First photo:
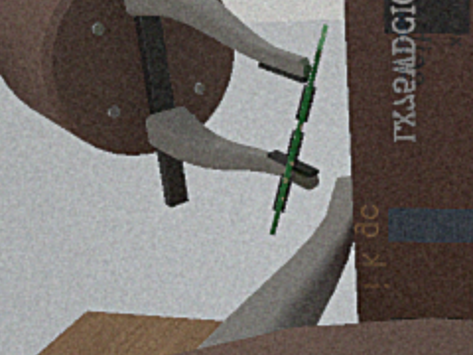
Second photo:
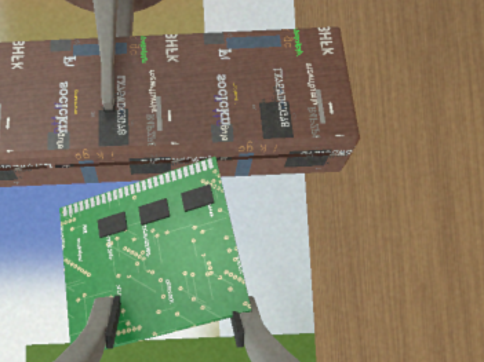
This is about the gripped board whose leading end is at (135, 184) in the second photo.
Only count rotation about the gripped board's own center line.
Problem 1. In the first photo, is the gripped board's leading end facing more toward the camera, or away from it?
Toward
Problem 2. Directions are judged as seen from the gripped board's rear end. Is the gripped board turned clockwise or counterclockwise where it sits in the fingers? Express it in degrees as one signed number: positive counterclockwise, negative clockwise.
17
